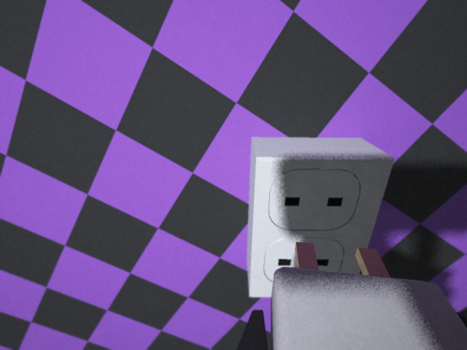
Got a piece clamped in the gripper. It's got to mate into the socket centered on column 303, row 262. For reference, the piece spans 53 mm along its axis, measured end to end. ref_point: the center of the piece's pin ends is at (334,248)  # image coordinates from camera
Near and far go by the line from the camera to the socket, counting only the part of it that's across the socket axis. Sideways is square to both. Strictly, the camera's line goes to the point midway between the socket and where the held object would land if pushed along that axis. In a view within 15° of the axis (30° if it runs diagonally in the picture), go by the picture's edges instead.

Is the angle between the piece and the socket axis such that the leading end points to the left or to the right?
right
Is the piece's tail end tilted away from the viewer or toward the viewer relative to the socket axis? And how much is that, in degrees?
away, 1 deg
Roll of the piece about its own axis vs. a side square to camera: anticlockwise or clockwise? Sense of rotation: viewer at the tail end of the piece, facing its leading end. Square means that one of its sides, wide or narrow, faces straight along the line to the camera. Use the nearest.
clockwise
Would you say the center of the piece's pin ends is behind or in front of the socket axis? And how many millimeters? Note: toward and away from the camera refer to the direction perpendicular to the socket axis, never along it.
in front, 41.4 mm
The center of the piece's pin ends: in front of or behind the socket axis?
in front
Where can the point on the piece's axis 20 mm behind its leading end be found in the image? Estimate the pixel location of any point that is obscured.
(348,297)
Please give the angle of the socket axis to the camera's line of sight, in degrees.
47 deg
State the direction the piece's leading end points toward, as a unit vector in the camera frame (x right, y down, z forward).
[0.14, -0.49, 0.86]
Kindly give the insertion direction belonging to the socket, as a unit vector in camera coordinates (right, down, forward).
[0.00, -0.42, 0.91]
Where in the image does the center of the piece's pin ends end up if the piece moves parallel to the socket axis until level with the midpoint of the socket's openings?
(306,197)
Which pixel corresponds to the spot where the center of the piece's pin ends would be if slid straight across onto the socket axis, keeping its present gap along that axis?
(324,324)
